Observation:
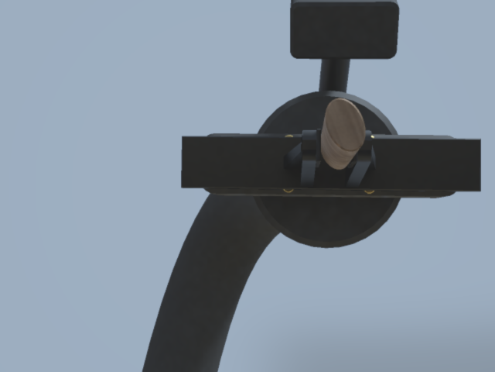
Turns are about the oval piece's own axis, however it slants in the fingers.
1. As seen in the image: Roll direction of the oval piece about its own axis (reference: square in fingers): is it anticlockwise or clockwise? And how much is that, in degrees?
Anticlockwise, 22.2°
